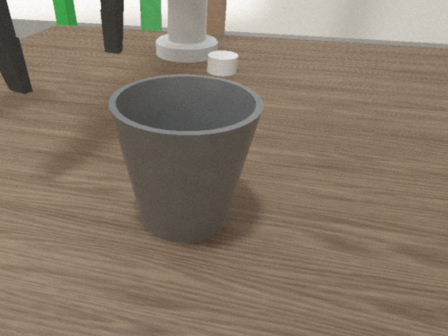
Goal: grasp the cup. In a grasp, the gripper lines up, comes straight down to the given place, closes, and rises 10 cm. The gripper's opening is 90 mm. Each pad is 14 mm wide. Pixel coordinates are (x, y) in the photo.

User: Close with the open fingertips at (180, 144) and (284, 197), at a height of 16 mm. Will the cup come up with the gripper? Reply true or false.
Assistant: false
